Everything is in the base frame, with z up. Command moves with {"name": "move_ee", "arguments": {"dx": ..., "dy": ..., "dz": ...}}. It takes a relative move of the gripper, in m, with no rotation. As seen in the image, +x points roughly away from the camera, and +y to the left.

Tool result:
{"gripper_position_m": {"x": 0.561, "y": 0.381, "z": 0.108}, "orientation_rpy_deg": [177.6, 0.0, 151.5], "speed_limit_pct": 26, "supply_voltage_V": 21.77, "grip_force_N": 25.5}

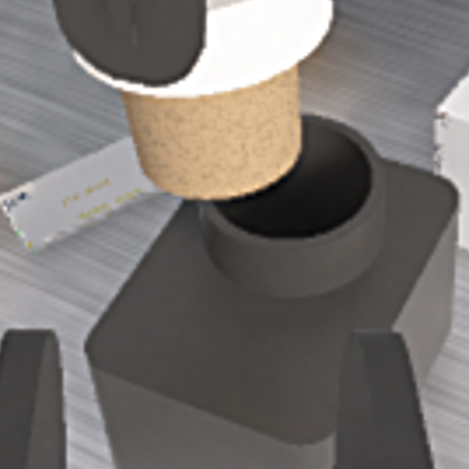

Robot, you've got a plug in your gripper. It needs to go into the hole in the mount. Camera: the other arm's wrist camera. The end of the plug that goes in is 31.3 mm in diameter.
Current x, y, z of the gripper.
{"x": 0.561, "y": 0.381, "z": 0.108}
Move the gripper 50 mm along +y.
{"name": "move_ee", "arguments": {"dx": 0.000, "dy": 0.050, "dz": 0.000}}
